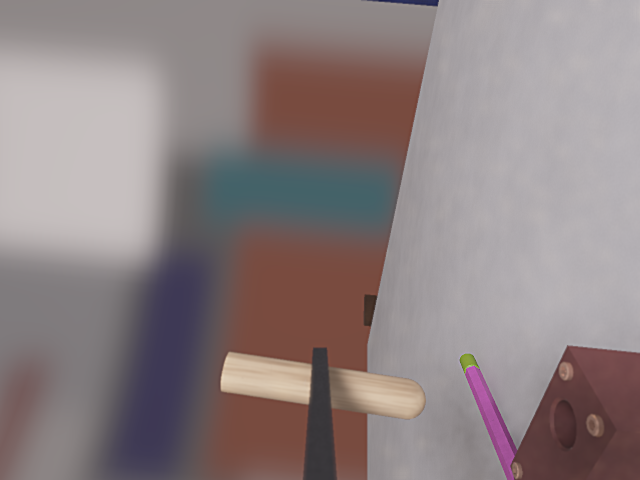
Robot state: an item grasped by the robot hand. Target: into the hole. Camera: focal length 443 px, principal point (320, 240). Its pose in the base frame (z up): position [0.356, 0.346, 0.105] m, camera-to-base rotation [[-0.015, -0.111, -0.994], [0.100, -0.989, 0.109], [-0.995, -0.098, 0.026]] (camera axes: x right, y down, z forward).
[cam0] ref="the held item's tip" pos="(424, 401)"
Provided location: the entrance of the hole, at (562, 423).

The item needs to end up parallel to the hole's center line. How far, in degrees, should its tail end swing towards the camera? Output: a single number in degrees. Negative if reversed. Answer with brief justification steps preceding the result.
If it were straight, the item would be seen about 77° from end-on
It's seen about 76° from end-on
Its tail end leans 77 - 76 = 1° nearer to the camera, so its leading end points further from the camera
Final answer: -1
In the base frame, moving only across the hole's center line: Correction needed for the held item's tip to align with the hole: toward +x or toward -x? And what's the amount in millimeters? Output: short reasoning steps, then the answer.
Move toward the bottom of the picture ≈ 2.1 mm, along [0.22, -0.98, 0.00]
Move further from the camera ≈ -2.0 mm, along [-0.98, -0.22, 0.00]
x: 2.1 × 0.22 + -2.0 × -0.98 = 2.4 mm
Final answer: 2.4 mm +x
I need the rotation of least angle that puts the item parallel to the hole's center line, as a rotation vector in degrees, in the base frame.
[3, -1, 0]
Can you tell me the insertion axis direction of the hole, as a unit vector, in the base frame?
[0.00, 0.00, -1.00]
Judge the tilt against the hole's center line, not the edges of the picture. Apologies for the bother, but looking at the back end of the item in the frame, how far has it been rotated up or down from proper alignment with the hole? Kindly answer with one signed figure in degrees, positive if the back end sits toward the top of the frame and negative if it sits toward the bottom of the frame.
+2°
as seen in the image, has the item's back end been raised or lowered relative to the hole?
it's been raised.
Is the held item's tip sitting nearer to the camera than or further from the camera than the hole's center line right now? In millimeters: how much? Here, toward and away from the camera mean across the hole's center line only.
2.0 mm further
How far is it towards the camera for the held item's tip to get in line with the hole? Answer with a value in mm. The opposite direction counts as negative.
+2.0
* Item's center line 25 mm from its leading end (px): (345, 389)
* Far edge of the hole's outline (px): (551, 422)
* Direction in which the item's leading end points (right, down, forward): [0.99, 0.14, -0.02]
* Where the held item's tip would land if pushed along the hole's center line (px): (558, 415)
